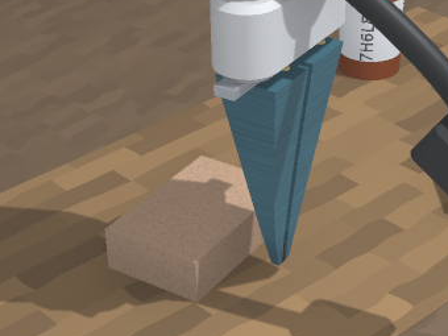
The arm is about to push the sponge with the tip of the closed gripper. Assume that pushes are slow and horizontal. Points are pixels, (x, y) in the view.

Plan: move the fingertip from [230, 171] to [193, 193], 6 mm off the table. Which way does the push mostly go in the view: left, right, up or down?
left

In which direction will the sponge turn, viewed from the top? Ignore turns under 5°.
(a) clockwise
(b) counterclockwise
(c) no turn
b
